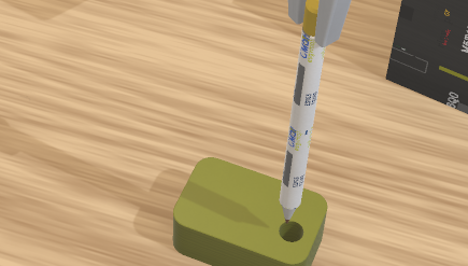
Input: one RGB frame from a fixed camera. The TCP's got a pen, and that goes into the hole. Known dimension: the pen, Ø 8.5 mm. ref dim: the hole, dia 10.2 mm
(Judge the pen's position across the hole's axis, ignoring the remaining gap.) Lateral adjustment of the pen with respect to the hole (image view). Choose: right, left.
Right
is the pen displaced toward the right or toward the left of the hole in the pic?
toward the left
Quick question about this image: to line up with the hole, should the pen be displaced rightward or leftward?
It should be displaced rightward.
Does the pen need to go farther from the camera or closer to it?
Farther from the camera, by 2.0 mm.
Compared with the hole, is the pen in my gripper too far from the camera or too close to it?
It's too close to the camera.
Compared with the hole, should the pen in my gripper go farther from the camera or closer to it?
It should go farther from the camera.
